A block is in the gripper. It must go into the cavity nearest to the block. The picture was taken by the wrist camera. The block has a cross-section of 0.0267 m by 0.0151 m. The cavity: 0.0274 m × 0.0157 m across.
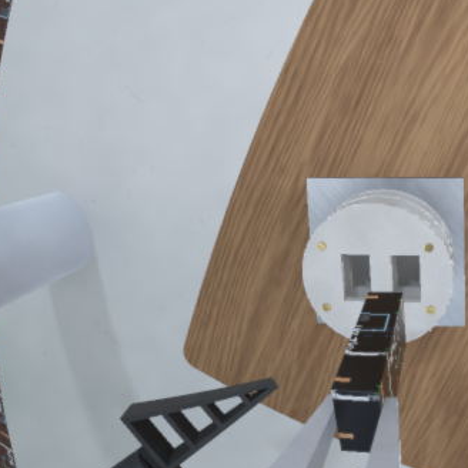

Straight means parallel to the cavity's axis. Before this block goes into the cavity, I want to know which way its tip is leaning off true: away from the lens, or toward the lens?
Toward the lens
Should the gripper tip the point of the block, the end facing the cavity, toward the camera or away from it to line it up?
Away from it
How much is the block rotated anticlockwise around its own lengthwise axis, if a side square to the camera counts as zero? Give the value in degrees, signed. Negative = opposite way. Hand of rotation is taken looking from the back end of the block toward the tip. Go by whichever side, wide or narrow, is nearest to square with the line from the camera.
17
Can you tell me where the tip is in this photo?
(387, 318)
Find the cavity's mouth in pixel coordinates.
(405, 279)
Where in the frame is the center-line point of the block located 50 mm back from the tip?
(370, 382)
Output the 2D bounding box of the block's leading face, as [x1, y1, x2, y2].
[368, 291, 406, 344]
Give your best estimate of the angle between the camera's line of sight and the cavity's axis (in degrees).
21 deg
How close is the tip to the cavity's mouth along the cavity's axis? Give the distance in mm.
53 mm
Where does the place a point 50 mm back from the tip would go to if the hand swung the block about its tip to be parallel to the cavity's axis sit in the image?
(370, 374)
